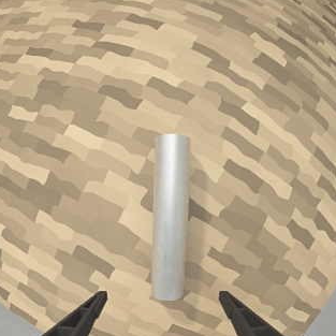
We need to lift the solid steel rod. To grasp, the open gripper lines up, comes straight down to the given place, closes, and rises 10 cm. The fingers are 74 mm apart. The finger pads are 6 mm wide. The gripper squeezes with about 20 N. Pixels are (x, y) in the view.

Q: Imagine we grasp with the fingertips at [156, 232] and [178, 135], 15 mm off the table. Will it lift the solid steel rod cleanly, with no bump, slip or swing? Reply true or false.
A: false
